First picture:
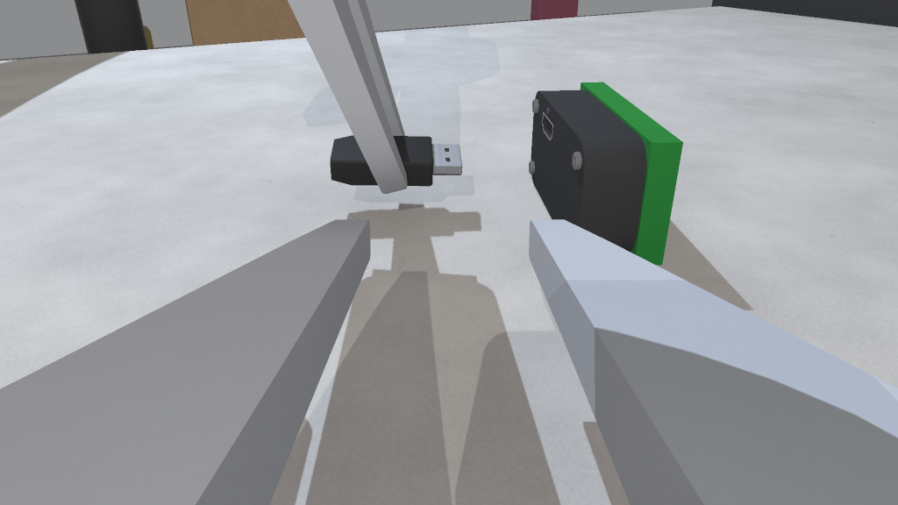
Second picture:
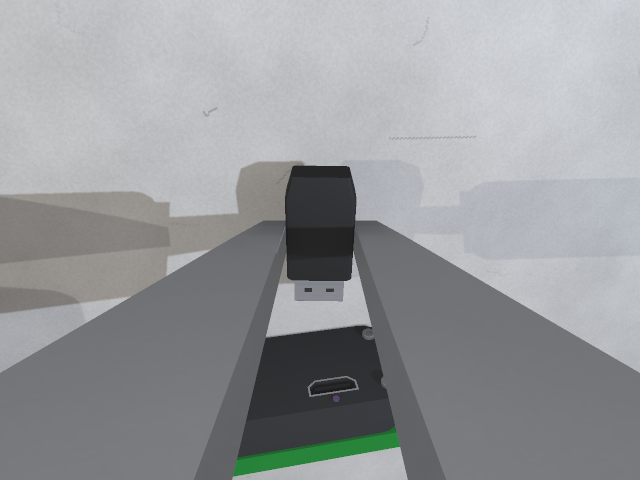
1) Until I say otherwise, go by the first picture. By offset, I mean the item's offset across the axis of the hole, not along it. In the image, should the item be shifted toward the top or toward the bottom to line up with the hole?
Toward the top

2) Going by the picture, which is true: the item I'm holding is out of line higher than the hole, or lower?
lower

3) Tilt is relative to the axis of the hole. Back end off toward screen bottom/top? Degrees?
Toward screen top, 2°

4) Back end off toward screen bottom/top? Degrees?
Toward screen top, 2°

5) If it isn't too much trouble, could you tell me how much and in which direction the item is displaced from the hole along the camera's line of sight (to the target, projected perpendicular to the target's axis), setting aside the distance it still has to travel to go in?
1 mm away from the camera

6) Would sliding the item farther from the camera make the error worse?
Yes

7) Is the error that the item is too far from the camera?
Yes
